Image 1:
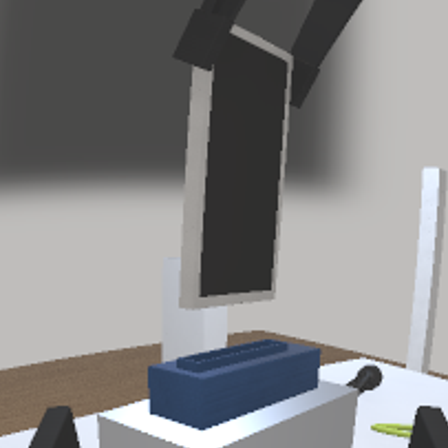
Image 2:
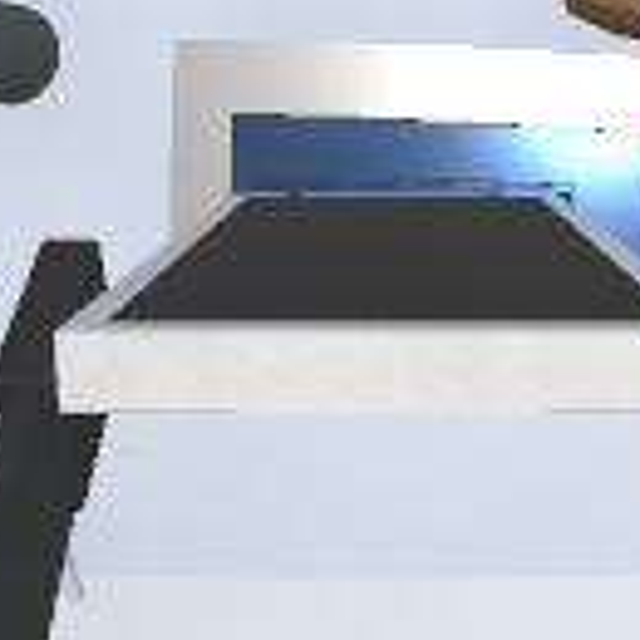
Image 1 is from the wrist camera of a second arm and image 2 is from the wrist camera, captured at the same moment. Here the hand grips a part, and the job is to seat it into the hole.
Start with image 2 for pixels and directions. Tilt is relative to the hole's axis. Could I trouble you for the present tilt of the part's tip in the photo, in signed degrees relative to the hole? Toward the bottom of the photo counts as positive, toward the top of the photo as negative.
-2.0°
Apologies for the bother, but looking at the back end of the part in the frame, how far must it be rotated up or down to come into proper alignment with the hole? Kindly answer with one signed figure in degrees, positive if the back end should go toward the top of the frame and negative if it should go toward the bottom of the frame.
+2.0°
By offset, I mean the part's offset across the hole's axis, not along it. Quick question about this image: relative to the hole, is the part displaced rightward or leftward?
It's displaced leftward.
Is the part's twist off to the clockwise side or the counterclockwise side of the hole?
counterclockwise
